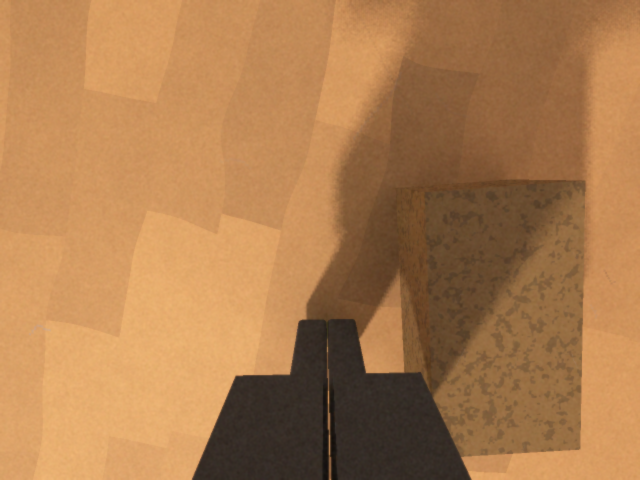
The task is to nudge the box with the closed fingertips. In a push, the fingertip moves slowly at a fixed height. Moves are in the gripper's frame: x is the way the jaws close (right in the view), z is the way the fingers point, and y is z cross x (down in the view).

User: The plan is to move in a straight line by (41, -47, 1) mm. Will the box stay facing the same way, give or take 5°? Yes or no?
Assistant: No

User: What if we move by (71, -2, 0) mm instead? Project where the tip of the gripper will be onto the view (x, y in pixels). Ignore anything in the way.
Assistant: (546, 325)

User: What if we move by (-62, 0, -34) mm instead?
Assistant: (78, 396)

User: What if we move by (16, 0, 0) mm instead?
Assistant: (377, 335)

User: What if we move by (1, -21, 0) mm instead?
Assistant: (328, 275)
